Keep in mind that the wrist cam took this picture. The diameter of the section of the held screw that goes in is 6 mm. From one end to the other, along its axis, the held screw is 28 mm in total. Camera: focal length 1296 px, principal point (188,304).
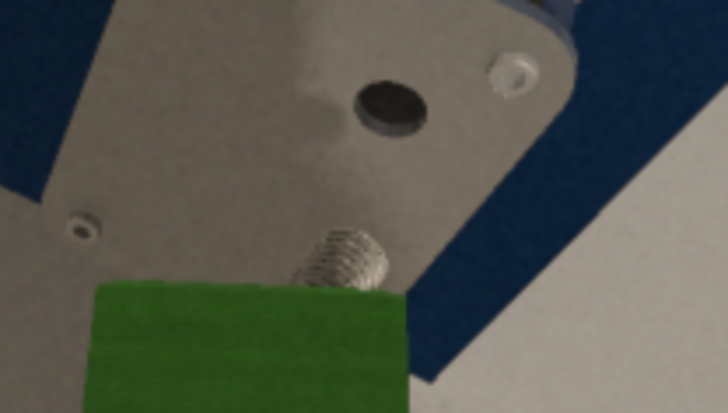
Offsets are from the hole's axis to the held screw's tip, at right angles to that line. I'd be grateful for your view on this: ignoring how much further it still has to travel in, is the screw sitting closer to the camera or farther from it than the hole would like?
closer
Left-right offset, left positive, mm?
-0.7 mm
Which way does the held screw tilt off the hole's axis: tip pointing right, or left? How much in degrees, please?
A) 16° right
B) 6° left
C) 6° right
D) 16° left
A
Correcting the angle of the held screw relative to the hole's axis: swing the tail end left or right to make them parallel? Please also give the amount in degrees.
16° right
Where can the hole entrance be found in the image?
(390,110)
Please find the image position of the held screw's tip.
(355,254)
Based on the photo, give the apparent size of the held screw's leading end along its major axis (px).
70
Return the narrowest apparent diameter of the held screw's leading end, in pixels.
48
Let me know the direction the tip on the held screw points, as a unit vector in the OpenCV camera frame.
[0.53, -0.61, 0.59]
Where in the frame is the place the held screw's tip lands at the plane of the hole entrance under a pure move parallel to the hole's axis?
(401,101)
